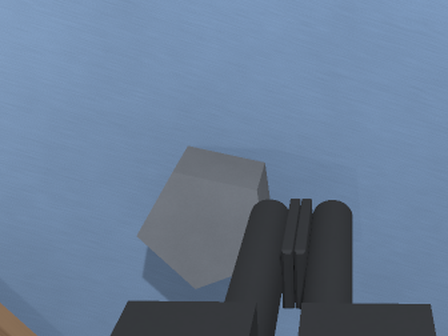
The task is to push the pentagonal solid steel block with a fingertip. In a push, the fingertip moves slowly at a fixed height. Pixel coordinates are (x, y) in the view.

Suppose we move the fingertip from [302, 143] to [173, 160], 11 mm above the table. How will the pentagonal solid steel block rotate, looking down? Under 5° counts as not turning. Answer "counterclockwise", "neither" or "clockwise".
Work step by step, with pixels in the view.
In the view, it goes mostly left.
The center of mass is at [212, 215]. Projected to the push's height, it's at [214, 210].
The push's line passes above the center of mass.
Pushing left, above the center of mass, turns it counterclockwise.
Answer: counterclockwise
